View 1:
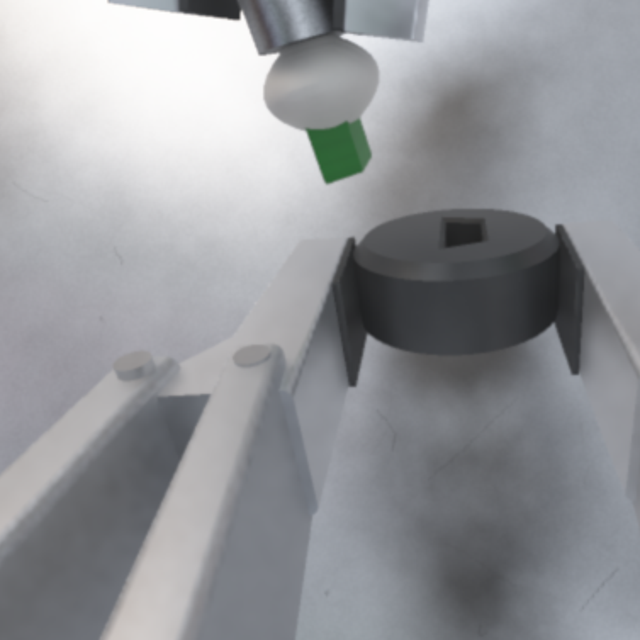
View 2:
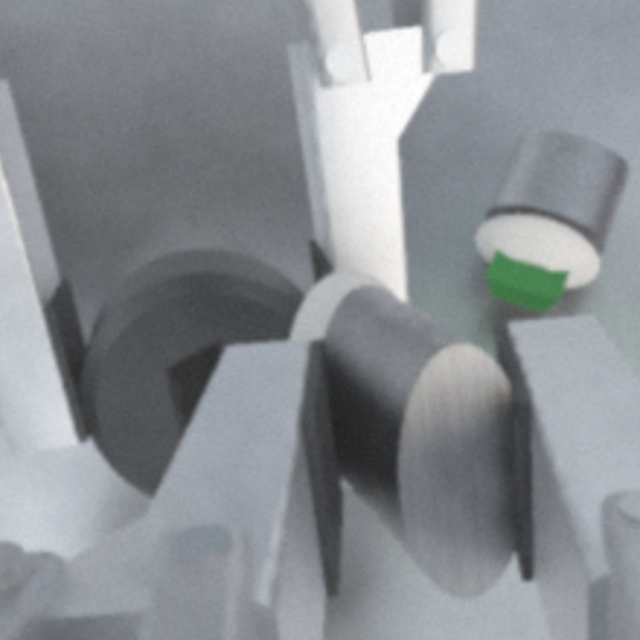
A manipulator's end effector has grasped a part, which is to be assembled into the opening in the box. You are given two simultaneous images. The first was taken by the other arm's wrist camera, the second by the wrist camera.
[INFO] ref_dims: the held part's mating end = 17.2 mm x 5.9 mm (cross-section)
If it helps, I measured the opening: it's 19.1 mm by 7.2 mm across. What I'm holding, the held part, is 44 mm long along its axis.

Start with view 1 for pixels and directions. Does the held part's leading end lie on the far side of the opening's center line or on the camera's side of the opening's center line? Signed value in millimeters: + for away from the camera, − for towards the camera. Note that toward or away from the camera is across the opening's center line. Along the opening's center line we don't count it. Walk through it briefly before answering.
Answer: View 1: tip at (351, 168), opening at (463, 230)
View 2: tip at (323, 354), opening at (204, 409)
Let g be the gap along the axis, d the offset away from view 1's camera, and s the offset to the right in view 1
s ≈ -18.7 mm
In view 1 it looks 11.0 mm out along the axis: 0.96 g + 0.28 d + 0.02 s = 11.0
In view 2 it looks -6.7 mm out along the axis: 0.39 g + 0.9 d + 0.19 s = -6.7
Solving: g = 14.7 mm, d = -9.9 mm
Answer: -9.9
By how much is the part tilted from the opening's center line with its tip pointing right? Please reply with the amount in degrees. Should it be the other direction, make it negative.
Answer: 12
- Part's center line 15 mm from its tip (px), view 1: (319, 74)
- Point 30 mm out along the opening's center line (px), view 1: (454, 59)
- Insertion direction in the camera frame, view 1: [0.07, 0.91, 0.41]
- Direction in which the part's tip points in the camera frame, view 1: [0.27, 0.87, 0.41]
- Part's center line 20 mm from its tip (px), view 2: (377, 401)
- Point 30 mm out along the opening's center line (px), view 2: (210, 502)
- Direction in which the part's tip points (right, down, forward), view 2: [-0.39, -0.40, 0.83]
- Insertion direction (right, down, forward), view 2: [-0.20, -0.46, 0.87]
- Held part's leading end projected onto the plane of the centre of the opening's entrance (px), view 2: (310, 319)
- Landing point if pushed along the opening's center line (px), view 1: (362, 255)
